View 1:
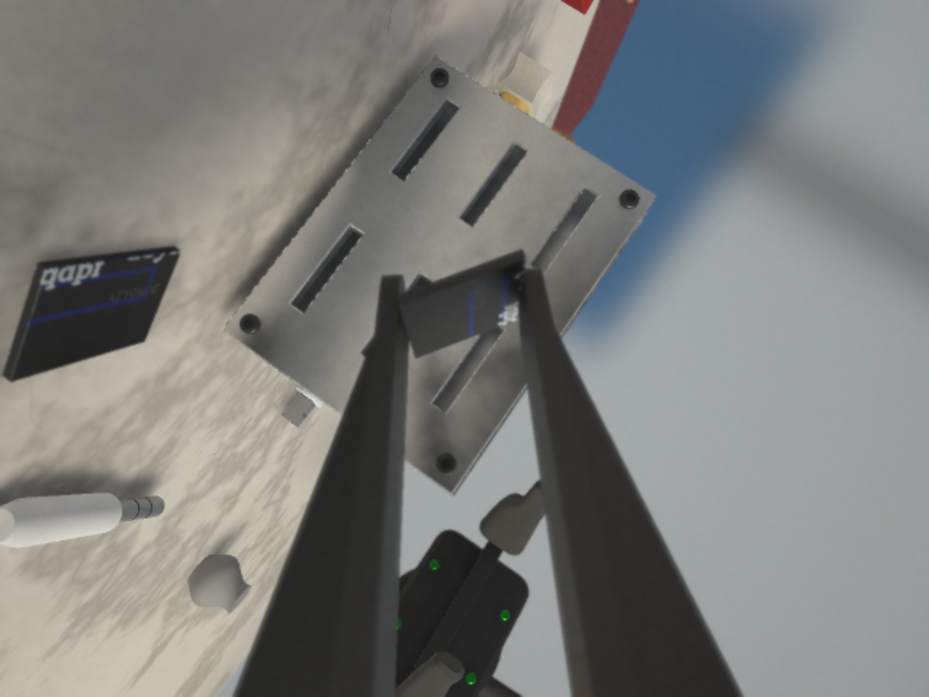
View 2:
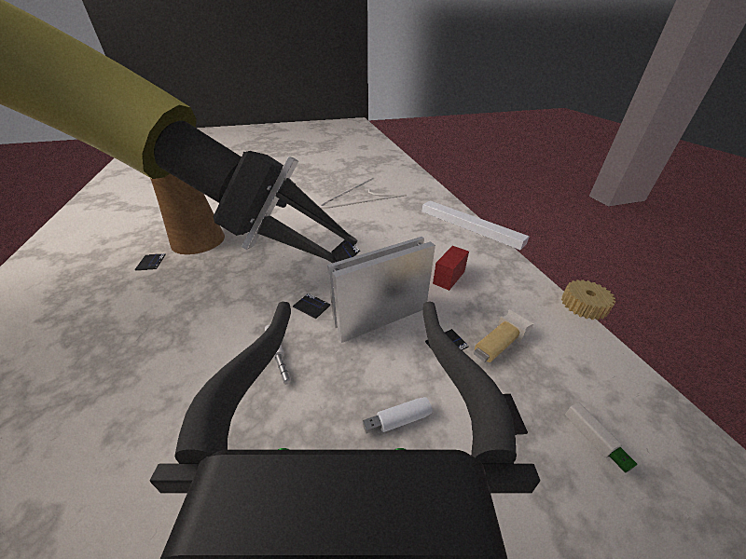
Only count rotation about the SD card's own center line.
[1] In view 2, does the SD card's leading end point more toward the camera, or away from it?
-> toward

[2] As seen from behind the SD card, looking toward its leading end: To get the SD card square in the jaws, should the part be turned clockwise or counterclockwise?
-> clockwise

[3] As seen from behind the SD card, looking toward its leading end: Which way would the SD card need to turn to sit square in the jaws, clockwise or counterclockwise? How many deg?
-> 19° clockwise

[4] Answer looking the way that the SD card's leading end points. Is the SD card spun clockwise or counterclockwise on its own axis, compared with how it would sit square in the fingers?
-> counterclockwise
